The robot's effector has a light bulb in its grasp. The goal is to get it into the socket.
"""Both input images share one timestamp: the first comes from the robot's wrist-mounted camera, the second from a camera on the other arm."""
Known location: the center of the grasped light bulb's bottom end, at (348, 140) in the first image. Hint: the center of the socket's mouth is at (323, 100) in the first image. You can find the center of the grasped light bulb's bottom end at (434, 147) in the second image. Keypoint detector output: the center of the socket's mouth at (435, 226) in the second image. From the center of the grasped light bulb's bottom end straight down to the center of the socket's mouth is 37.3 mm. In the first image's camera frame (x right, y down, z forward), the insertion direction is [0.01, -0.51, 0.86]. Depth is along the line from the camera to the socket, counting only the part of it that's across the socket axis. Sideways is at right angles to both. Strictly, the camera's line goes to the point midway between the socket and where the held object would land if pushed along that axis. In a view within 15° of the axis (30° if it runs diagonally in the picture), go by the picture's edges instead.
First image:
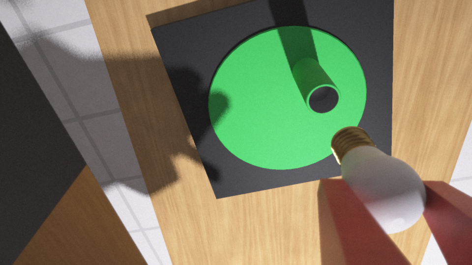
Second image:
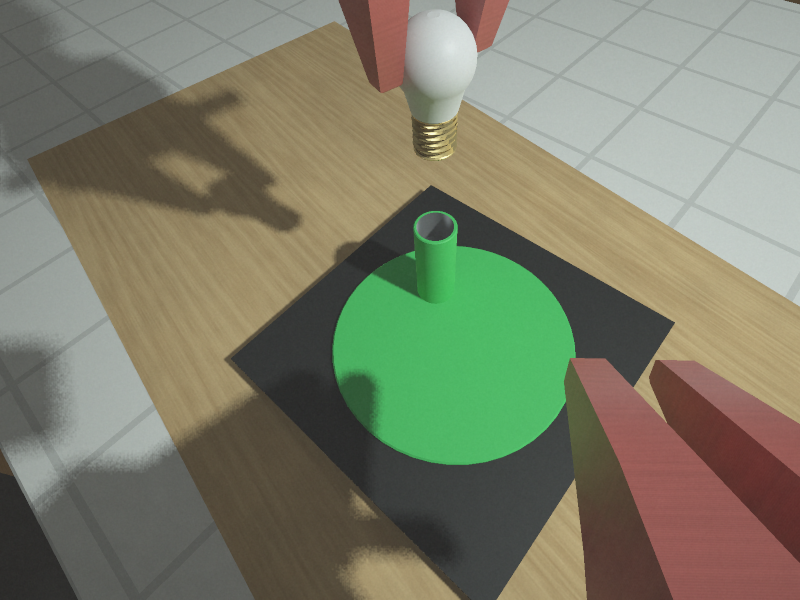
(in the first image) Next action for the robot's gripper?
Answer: It's lined up and straight, so guide it straight in.

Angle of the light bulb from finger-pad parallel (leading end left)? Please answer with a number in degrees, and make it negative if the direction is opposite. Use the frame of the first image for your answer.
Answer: 0

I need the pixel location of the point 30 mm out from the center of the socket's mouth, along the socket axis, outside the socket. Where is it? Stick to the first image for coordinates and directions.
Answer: (342, 131)

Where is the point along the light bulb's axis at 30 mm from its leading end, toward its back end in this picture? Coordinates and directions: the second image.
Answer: (433, 54)

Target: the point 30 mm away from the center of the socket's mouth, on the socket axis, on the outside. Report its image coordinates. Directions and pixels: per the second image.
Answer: (434, 165)

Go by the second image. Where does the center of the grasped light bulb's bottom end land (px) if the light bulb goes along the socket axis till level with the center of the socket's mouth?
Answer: (435, 226)

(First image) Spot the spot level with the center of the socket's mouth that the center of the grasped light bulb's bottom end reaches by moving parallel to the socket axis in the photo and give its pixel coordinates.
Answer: (323, 100)
